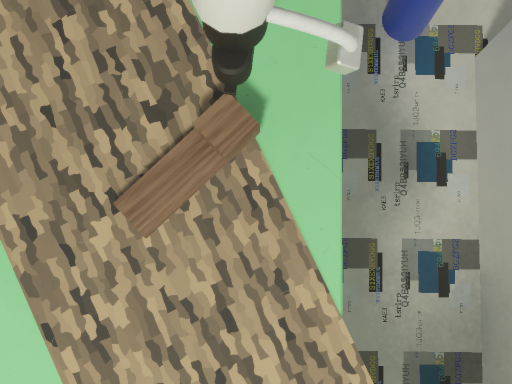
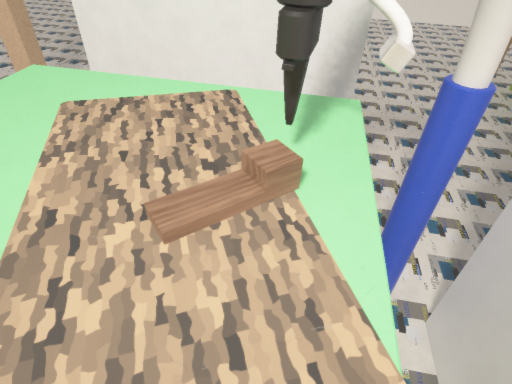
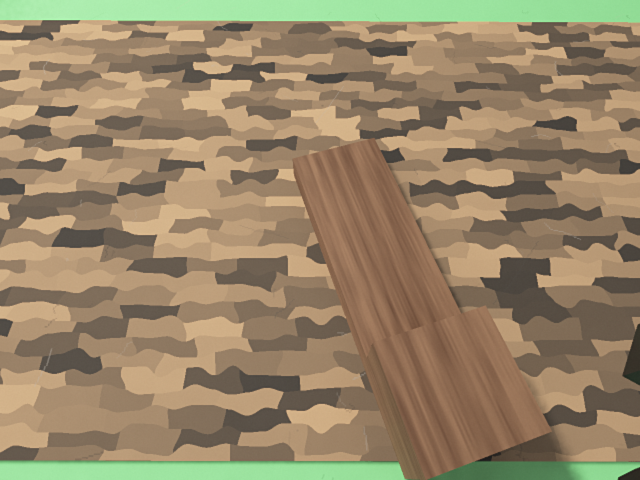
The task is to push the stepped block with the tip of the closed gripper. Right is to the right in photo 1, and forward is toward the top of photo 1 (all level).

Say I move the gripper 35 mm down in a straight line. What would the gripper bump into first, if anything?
Nothing
